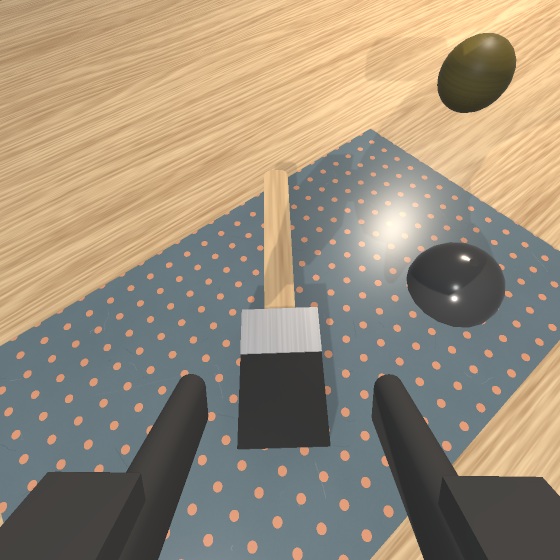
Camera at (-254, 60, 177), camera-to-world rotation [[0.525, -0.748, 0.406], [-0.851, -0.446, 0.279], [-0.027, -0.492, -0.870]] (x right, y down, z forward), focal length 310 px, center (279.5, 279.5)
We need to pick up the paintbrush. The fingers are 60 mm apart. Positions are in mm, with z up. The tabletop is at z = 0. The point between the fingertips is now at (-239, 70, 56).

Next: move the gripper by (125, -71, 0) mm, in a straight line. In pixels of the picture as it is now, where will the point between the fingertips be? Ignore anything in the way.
(556, 240)

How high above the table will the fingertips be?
56 mm

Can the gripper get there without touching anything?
Yes

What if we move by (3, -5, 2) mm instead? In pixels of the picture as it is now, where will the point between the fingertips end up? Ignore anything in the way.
(305, 395)

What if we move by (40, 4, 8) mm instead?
(332, 299)

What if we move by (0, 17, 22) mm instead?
(244, 358)

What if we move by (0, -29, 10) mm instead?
(368, 443)

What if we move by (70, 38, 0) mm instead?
(295, 227)

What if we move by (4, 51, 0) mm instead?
(190, 321)

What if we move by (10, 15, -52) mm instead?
(274, 382)

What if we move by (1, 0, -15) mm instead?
(291, 400)
